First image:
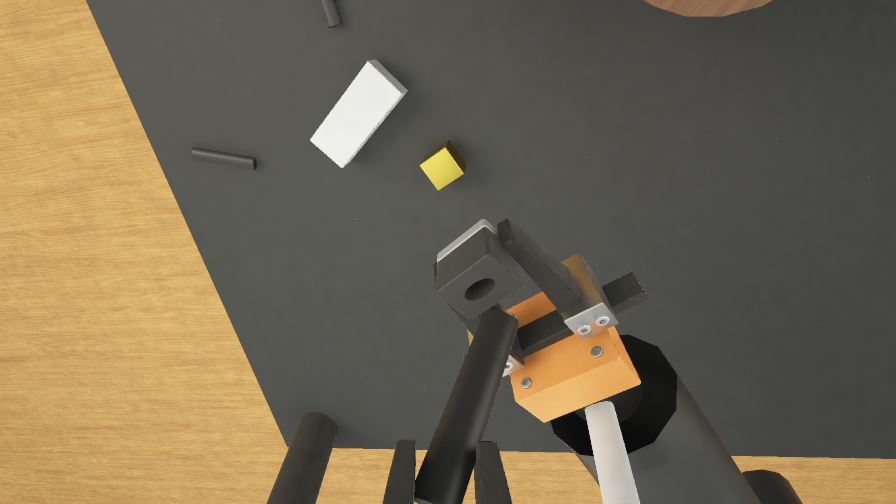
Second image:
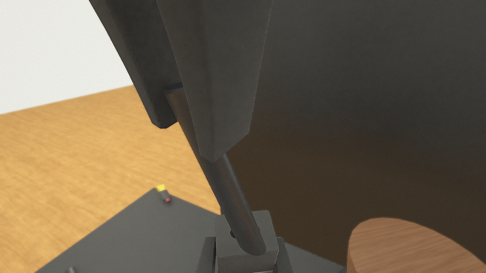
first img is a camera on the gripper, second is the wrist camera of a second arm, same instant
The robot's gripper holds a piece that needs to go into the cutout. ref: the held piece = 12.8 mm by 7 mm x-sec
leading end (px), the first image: (501, 316)
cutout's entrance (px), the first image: (479, 289)
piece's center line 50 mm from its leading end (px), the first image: (452, 452)
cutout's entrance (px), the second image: (245, 231)
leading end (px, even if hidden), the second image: (252, 245)
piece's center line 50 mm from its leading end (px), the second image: (200, 132)
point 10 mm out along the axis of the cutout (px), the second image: (246, 217)
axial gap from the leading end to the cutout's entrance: 6.8 mm
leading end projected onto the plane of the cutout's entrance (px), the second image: (251, 254)
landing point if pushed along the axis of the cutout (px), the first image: (499, 303)
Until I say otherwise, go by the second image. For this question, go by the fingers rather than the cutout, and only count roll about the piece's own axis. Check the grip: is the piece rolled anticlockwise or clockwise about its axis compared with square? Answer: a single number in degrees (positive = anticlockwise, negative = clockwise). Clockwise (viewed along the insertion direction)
1
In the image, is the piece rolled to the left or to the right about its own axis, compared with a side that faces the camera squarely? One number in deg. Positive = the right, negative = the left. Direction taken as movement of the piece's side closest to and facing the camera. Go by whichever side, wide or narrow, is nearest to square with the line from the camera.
31
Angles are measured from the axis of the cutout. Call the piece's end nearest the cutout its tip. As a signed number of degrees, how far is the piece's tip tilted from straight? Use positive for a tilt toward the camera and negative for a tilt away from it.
+7°
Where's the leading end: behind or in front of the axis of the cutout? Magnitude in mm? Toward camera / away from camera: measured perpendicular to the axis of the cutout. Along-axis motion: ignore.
in front, 9.5 mm
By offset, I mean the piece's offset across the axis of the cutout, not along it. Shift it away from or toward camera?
Away
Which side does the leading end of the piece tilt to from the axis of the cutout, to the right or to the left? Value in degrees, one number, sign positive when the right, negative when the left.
20
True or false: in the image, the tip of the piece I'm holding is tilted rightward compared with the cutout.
True
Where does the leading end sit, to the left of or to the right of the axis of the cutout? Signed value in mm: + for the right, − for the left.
3.3
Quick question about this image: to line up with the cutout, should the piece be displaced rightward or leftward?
It should be displaced leftward.
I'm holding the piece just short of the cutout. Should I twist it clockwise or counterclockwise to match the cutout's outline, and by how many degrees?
Counterclockwise, 47 degrees.
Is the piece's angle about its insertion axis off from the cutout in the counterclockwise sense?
No.
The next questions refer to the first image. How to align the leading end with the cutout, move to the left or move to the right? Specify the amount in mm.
left, 6.5 mm
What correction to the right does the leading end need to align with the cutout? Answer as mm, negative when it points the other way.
-6.5
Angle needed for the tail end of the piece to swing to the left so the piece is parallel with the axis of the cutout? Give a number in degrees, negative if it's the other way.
-21
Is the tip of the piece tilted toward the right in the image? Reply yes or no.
yes
